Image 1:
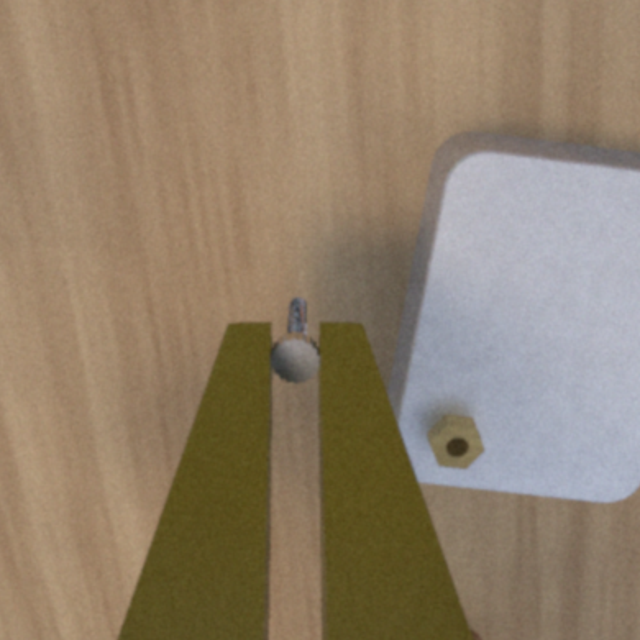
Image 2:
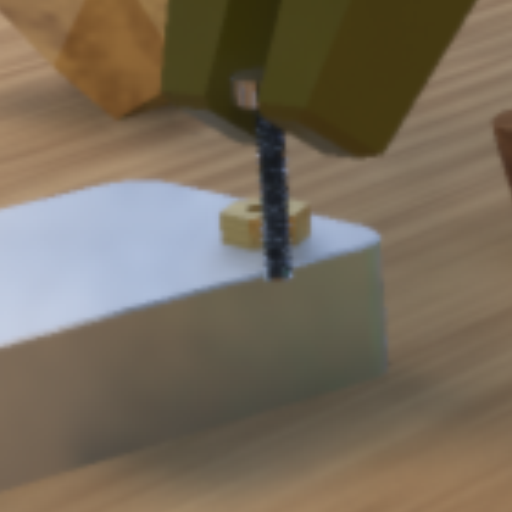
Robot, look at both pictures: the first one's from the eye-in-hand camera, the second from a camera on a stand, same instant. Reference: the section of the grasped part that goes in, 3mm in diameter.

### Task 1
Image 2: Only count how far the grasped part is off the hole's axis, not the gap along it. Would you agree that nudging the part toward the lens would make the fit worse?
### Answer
Yes
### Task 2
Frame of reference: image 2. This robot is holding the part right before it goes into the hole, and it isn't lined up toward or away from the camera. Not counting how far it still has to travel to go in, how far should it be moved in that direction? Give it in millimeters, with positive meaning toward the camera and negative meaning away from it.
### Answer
-41.3 mm
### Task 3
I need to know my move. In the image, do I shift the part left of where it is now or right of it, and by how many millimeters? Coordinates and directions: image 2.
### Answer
Left of it, 1.0 mm
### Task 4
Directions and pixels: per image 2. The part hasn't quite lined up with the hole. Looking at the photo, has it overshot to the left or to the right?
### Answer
It has overshot to the right.
